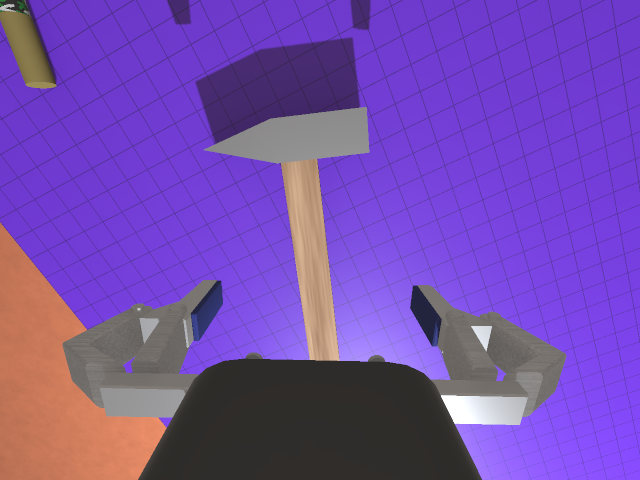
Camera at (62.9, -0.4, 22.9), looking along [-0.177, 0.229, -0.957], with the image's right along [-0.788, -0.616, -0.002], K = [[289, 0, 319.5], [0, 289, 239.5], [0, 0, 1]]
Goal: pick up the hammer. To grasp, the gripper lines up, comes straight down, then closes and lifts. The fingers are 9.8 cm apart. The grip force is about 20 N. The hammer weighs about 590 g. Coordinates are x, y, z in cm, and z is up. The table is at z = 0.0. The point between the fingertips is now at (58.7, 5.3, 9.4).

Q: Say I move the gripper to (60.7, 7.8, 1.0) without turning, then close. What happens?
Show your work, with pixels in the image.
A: Open fingertips: (219, 252) and (341, 255)
Their height above the table: 1.0 cm
Way in: clear.
The fingers overlap it by 1.1 cm from their tips.
Width at the pads: 2.6 cm
Once gripped, the pads press on it about 5° from head-on.
Weight: about 590 g
Center of mass: (303, 154), 7.8 cm horizontally from the middle of where it's gripped
That's more twist than the pads can resist.
Answer: It swings in the fingers, since they grip too far from its center of mass.

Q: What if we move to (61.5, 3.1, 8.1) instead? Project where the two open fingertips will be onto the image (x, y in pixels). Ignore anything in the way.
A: (207, 222) and (393, 227)

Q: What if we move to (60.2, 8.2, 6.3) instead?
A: (193, 290) and (347, 294)

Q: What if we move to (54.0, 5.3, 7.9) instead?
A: (298, 324) and (462, 328)

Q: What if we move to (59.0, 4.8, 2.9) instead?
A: (251, 244) and (385, 247)

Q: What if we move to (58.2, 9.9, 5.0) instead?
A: (213, 314) and (352, 317)

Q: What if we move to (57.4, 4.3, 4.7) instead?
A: (269, 261) and (414, 264)

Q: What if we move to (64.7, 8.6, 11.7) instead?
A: (45, 294) and (272, 300)

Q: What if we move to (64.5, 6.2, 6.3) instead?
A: (149, 225) and (314, 229)
